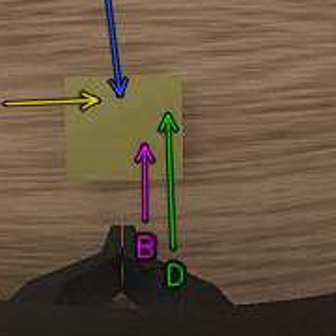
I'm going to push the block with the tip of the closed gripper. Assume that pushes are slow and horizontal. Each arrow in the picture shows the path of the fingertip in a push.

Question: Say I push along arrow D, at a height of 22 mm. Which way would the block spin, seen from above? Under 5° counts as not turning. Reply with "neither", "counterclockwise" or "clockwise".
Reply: counterclockwise
